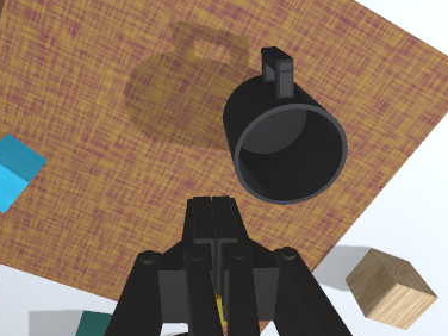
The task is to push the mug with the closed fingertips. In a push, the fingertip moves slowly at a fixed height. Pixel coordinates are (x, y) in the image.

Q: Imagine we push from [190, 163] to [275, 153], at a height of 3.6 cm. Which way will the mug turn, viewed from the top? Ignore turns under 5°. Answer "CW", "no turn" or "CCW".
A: CCW
